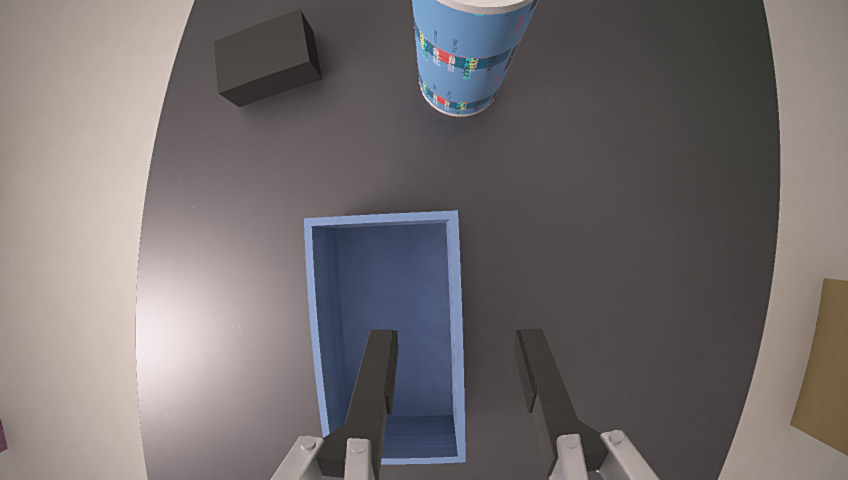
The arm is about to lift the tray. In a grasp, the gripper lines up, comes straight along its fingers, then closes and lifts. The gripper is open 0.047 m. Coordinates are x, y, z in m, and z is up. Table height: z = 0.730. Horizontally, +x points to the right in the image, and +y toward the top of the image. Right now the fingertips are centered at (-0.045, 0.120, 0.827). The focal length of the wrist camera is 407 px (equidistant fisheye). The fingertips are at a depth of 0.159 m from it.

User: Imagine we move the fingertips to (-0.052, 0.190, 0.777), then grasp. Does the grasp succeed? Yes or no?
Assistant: No
